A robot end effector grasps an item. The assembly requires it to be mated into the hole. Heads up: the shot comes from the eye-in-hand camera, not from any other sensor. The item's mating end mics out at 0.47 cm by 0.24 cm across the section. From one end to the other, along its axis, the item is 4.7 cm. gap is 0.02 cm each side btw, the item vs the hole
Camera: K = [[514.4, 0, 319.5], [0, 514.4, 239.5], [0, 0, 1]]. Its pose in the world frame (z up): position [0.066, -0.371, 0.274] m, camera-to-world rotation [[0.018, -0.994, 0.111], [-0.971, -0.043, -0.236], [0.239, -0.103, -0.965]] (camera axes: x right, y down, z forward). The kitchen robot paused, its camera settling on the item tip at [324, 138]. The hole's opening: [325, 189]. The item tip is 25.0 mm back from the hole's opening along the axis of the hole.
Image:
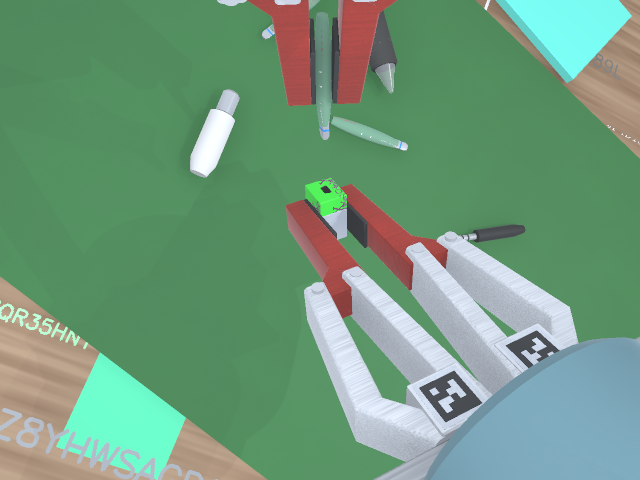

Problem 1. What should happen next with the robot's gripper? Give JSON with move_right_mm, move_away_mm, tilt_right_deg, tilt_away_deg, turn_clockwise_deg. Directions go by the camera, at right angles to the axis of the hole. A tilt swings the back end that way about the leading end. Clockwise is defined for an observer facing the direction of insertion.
{"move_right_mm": 0.0, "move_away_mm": 0.1, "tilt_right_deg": 0, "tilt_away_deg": 1, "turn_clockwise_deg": -3}
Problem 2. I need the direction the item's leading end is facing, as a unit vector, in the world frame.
[-0.65, -0.21, -0.73]
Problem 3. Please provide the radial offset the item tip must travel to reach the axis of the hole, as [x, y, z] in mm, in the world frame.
[0.0, -0.1, 0.0]
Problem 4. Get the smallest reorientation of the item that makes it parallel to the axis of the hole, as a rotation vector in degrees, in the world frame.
[0, 1, 0]
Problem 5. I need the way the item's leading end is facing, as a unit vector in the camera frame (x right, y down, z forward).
[0.02, 0.73, 0.69]
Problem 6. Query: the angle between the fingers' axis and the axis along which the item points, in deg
29
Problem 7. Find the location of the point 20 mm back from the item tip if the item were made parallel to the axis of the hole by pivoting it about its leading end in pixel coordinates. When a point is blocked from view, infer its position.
[323, 90]
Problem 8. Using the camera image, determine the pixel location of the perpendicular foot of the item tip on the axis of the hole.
[324, 138]
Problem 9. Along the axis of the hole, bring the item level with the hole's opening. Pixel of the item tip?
[325, 189]
